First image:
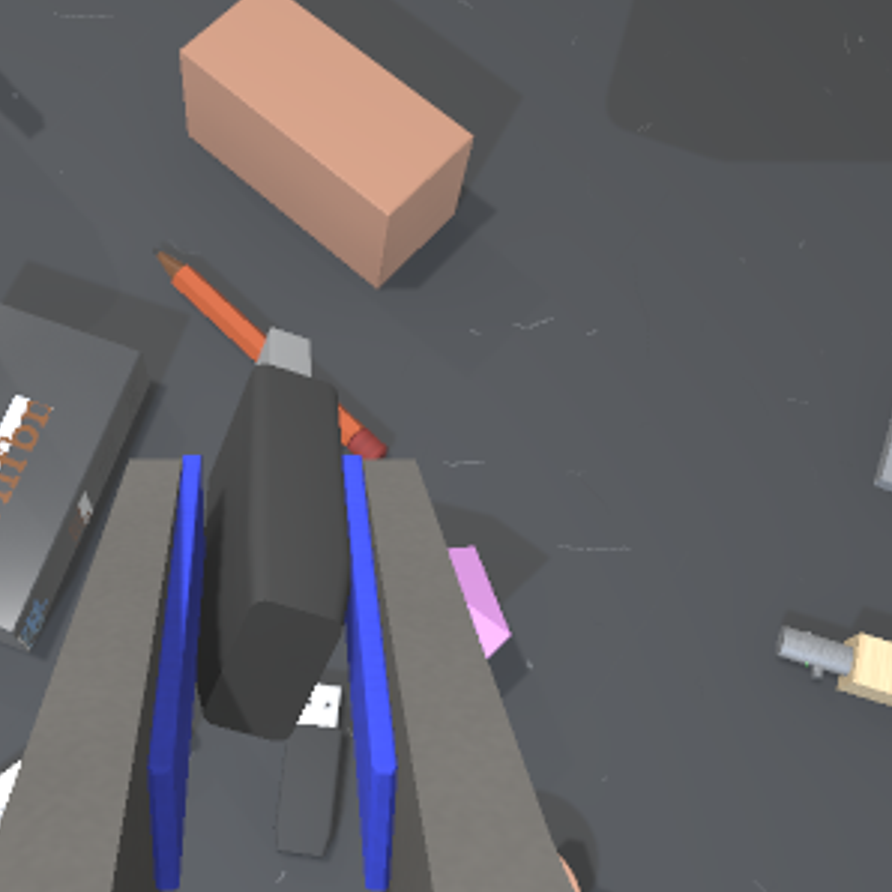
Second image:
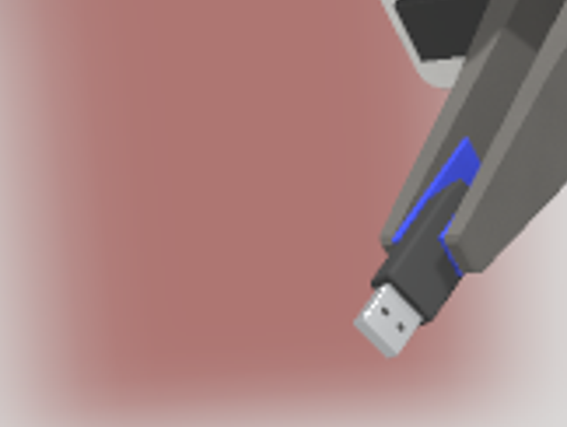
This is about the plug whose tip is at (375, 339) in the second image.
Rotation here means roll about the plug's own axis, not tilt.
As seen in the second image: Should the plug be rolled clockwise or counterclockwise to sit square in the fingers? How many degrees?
20 deg clockwise

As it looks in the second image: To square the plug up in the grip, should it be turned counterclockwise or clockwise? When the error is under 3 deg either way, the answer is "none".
clockwise

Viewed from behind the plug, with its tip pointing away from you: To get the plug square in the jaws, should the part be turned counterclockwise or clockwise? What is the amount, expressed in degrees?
20 deg counterclockwise
